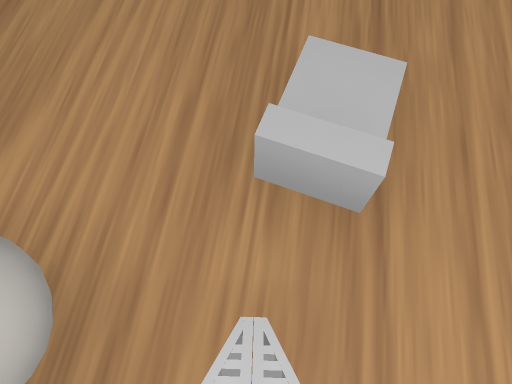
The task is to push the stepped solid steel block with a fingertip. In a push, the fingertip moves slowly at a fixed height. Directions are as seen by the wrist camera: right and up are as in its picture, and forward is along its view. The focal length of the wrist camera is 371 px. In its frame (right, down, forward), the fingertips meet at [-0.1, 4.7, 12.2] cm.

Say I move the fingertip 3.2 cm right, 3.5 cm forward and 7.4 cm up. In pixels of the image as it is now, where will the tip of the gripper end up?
[329, 128]

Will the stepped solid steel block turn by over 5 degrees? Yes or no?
No

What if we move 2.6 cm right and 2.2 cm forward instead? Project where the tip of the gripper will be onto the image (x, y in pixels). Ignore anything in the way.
[320, 313]

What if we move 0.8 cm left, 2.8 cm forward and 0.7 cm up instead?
[234, 291]
